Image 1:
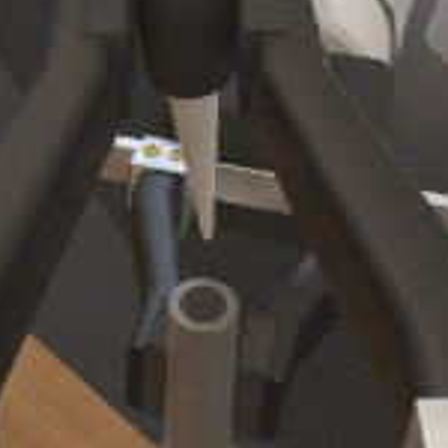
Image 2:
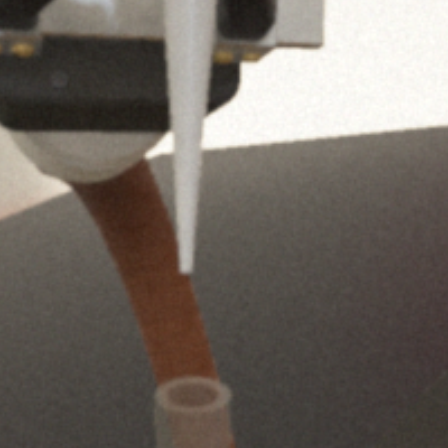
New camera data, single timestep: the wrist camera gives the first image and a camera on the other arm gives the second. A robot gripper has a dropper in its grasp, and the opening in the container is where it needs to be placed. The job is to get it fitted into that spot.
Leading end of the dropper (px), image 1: (207, 235)
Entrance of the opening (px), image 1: (203, 304)
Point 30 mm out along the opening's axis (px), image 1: (208, 190)
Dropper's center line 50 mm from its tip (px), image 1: (191, 70)
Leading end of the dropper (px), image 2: (185, 272)
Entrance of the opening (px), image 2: (193, 394)
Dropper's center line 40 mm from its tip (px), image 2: (189, 30)
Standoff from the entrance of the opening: 2.29 cm
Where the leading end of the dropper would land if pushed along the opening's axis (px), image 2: (187, 383)
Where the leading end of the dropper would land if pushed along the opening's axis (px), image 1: (204, 322)

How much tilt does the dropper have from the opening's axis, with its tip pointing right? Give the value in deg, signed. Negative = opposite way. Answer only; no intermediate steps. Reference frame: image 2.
-1

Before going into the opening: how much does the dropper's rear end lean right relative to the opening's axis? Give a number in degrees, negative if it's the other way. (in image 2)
+1

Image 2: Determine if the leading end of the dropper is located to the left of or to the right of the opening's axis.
Left

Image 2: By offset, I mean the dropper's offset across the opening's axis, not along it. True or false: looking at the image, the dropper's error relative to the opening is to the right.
False

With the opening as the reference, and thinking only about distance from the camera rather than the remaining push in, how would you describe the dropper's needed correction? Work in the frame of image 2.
Closer to the camera

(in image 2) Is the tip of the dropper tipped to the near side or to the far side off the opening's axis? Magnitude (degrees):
Near side, 18°

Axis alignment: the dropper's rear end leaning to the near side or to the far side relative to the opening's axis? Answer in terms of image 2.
Far side

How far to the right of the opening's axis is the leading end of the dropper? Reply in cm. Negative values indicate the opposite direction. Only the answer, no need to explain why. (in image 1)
+0.03
